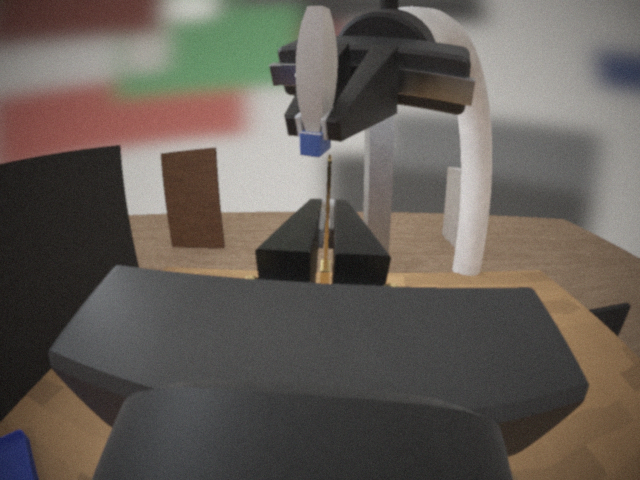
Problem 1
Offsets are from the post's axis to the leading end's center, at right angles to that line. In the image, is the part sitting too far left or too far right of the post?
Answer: Left
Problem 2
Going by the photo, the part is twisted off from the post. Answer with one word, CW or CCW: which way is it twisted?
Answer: CW
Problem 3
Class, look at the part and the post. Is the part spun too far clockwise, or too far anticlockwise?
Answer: clockwise
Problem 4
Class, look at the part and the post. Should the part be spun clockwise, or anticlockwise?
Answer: anticlockwise
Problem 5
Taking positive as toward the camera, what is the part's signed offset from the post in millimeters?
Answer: -5.7 mm
